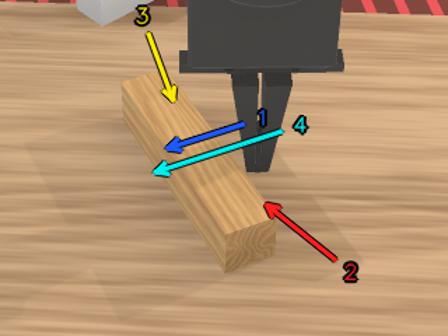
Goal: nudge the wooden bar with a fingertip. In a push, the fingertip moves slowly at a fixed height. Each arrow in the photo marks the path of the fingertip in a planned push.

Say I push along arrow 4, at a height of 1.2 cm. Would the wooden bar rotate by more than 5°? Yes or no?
Yes
